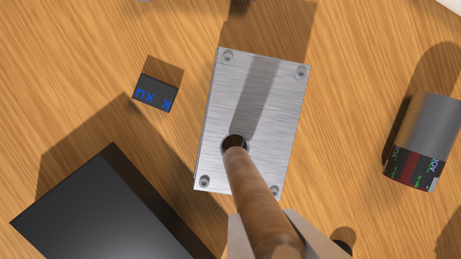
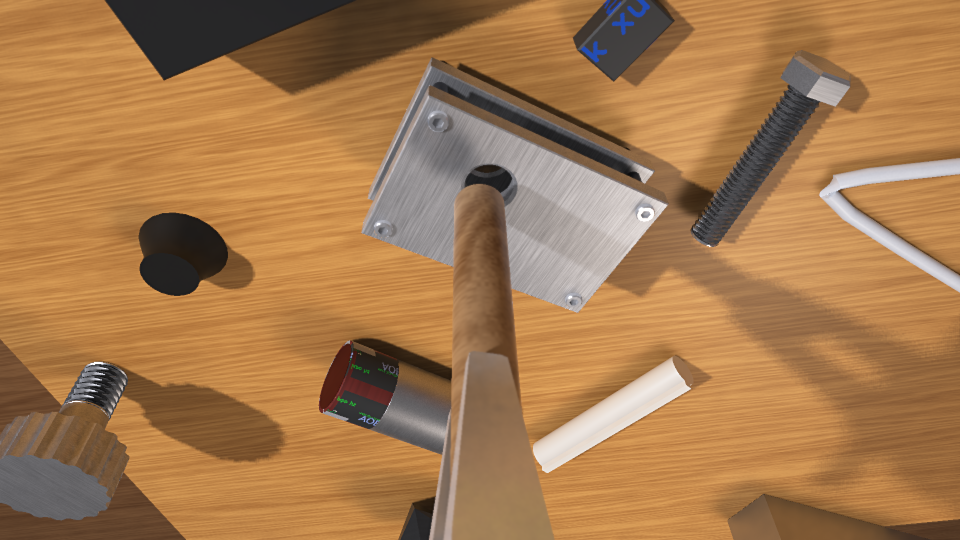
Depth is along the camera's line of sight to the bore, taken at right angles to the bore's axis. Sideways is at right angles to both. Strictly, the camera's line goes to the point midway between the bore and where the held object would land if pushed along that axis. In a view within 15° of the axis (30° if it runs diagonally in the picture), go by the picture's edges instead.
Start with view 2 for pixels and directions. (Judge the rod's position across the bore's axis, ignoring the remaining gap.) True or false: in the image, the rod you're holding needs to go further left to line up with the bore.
False
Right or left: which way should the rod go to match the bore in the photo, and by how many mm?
Right, 3.2 mm
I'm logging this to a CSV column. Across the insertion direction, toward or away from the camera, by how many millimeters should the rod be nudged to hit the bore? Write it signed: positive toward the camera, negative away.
-1.8
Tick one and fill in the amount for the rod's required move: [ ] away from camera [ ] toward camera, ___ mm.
Away from camera, 1.8 mm
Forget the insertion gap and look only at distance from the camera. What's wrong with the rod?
Too close to the camera.
